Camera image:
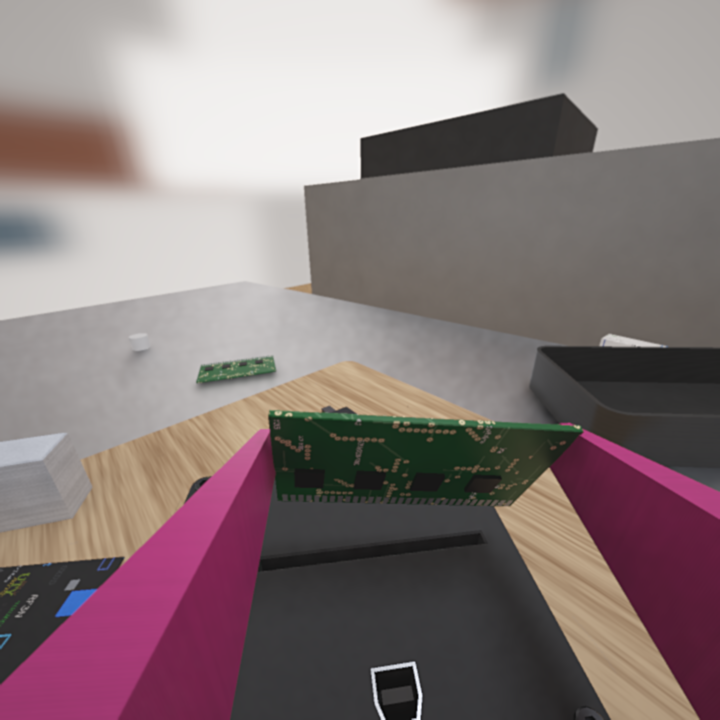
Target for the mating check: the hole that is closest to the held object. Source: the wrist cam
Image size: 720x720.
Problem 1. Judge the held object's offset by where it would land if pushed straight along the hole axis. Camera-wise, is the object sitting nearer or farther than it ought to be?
farther

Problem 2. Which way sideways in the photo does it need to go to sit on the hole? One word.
left

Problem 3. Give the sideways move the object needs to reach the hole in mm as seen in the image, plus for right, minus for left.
-5.6 mm

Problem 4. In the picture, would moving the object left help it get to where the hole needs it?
Yes

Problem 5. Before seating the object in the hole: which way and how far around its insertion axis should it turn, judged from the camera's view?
counterclockwise 4°

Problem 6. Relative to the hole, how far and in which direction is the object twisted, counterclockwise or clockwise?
It's twisted 4° clockwise.

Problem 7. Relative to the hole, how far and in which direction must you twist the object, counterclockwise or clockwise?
Twist it 4° counterclockwise.

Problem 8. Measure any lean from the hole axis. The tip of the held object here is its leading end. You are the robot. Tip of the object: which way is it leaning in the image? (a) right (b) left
b

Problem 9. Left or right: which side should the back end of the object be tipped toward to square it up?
Left

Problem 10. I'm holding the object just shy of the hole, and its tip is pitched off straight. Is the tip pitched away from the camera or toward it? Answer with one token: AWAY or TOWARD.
AWAY

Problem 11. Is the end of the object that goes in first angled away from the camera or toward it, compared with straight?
away

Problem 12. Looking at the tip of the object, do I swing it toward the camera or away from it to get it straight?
Toward
